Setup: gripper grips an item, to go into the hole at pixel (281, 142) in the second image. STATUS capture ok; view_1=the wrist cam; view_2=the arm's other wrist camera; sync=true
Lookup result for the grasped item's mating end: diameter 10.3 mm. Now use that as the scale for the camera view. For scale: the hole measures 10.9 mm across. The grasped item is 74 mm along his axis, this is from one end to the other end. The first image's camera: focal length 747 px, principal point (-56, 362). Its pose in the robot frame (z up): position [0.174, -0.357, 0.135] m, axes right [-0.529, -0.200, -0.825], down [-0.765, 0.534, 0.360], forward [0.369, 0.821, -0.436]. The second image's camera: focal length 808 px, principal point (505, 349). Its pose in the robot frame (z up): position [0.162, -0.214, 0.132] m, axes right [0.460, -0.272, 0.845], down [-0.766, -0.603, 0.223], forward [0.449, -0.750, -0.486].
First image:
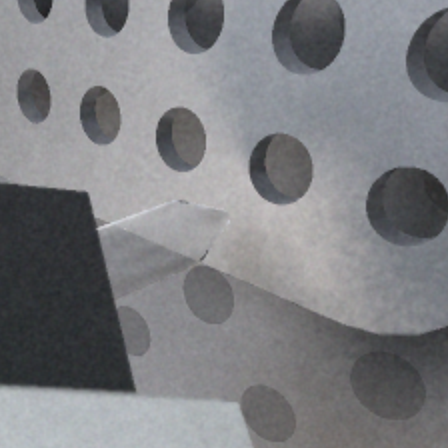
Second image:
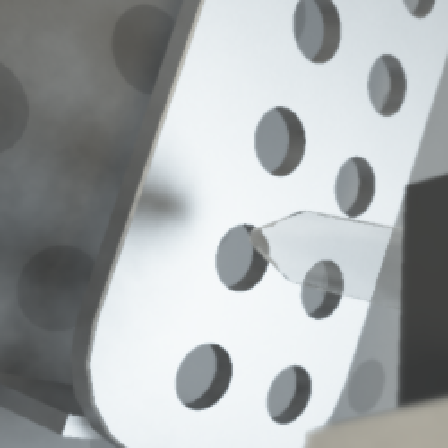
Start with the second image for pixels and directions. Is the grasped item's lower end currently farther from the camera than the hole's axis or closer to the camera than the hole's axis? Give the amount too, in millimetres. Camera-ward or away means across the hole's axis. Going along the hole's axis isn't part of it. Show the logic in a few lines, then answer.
The second image: tip at (256, 237), hole at (281, 142)
The first image: tip at (222, 217), hole at (180, 140)
Let g be the gap along the axis, d the offset away from the second image's camera, and s the offset downward in the second image
s ≈ 14.6 mm
In the second image it looks -2.5 mm out along the axis: 0.69 g + 0.72 d - 0.06 s = -2.5
In the first image it looks 13.2 mm across the axis (down is positive): -0.97 d + 0.24 s = 13.2
Solving: g = 8.1 mm, d = -10.0 mm
=> closer, 10.0 mm
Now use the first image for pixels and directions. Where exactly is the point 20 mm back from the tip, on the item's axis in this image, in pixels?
(129, 254)
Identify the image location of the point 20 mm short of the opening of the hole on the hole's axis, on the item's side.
(93, 169)
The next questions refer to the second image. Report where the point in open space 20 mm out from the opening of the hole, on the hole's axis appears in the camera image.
(378, 155)
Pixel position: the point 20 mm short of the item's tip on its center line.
(361, 260)
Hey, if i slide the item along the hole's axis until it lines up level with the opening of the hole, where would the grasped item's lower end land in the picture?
(218, 228)
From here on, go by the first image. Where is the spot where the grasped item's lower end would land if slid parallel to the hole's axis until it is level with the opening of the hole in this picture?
(256, 203)
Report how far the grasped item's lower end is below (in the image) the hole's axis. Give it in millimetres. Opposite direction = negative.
14.1
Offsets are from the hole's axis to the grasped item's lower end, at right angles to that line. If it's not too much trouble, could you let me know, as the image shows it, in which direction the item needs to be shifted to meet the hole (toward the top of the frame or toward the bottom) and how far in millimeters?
Toward the top of the frame, 14.1 mm
